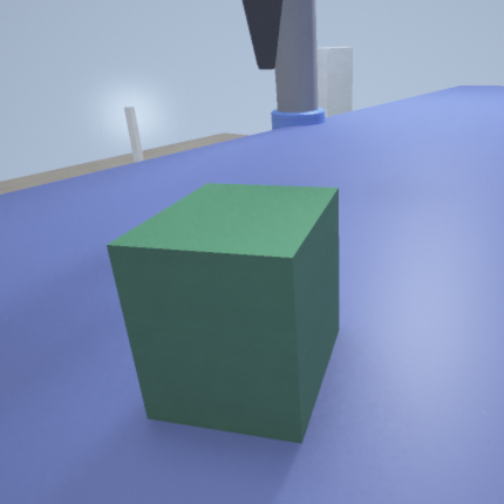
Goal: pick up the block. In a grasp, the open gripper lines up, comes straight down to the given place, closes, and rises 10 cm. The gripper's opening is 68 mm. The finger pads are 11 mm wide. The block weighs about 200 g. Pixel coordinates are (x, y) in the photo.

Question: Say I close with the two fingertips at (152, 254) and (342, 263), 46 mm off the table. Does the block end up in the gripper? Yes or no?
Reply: Yes
